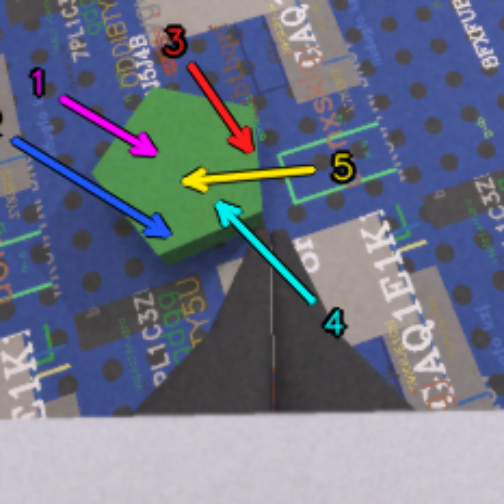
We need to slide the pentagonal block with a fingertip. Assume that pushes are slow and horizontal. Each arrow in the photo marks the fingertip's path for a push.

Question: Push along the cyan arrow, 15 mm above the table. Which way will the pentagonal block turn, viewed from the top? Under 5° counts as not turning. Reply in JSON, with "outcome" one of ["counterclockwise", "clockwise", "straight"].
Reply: {"outcome": "straight"}
